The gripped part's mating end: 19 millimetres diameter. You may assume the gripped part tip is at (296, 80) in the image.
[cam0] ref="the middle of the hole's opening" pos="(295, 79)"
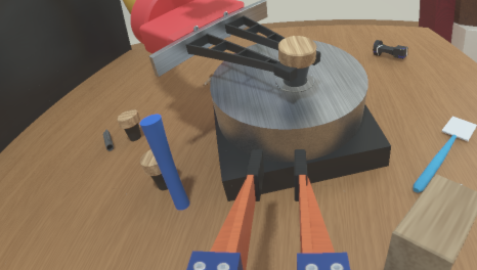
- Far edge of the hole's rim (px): (295, 73)
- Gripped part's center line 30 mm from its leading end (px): (297, 47)
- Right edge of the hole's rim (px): (307, 79)
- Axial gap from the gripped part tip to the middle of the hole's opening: 8.6 mm
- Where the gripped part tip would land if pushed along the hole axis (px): (296, 89)
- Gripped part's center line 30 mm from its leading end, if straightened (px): (295, 46)
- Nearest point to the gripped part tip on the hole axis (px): (295, 71)

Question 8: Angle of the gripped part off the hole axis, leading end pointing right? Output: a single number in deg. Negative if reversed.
-2

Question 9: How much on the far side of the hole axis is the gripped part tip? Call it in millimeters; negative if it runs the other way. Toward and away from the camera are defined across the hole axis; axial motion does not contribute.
-12.7

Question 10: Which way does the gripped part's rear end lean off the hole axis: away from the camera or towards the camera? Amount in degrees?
Towards, 4°
